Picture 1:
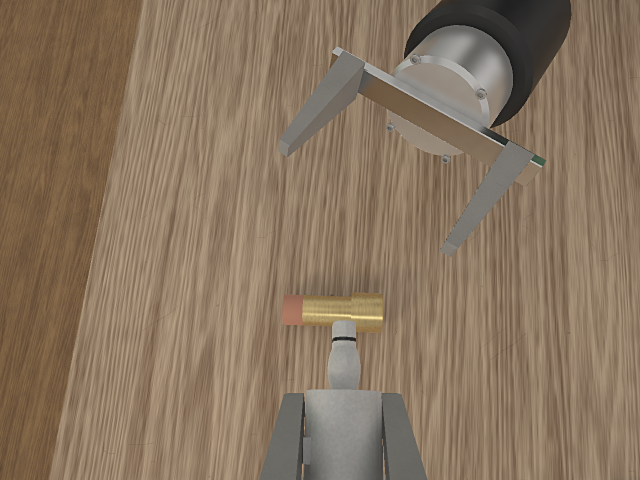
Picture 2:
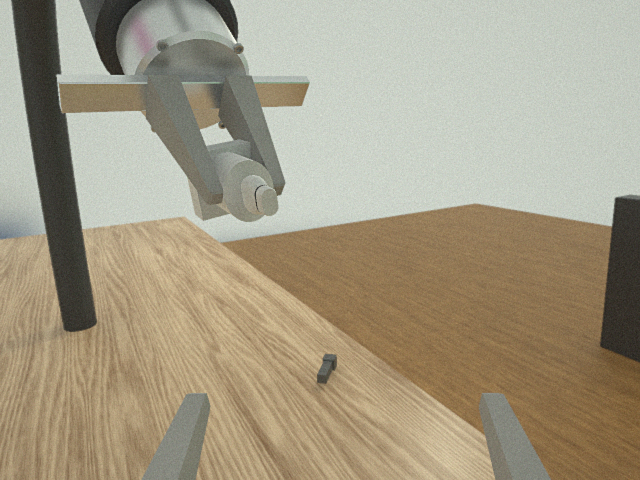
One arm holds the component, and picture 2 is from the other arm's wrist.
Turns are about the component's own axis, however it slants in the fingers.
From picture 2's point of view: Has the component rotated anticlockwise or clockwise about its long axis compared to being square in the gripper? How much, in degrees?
Anticlockwise, 7°
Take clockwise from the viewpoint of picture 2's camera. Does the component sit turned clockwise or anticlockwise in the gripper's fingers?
Anticlockwise
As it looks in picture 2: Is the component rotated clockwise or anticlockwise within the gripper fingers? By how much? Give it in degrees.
Anticlockwise, 7°
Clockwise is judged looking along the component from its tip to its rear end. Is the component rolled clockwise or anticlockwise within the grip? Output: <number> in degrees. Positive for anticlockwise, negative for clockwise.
+7
